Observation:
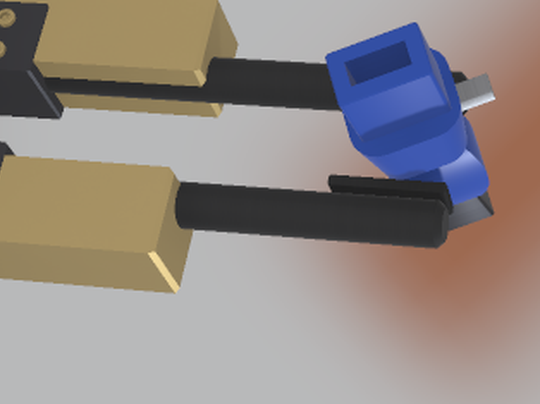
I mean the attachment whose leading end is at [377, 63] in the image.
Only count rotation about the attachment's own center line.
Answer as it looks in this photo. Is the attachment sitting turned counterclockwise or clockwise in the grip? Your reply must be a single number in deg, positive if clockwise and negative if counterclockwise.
-24
